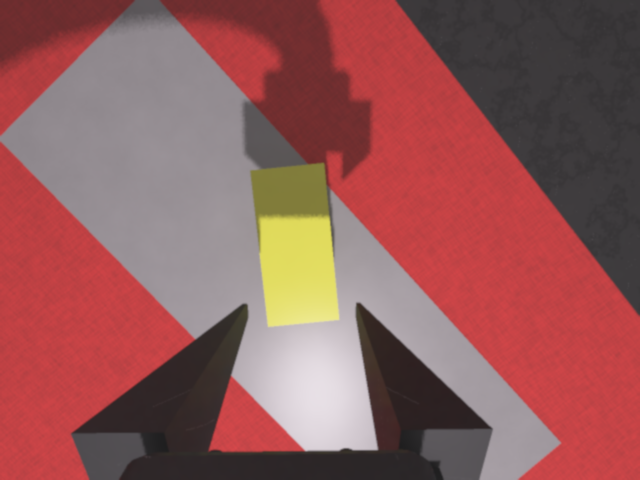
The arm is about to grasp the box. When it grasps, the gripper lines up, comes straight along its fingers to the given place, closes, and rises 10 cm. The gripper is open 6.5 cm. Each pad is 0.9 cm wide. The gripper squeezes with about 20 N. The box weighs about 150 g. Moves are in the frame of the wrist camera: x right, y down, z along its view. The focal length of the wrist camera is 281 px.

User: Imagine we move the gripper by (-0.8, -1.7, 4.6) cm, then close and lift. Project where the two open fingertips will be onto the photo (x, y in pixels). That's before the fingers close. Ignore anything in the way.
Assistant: (253, 272) and (337, 271)

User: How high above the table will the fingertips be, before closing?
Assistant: 8.6 cm

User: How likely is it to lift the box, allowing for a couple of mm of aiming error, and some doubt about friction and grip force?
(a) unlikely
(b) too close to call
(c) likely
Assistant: b
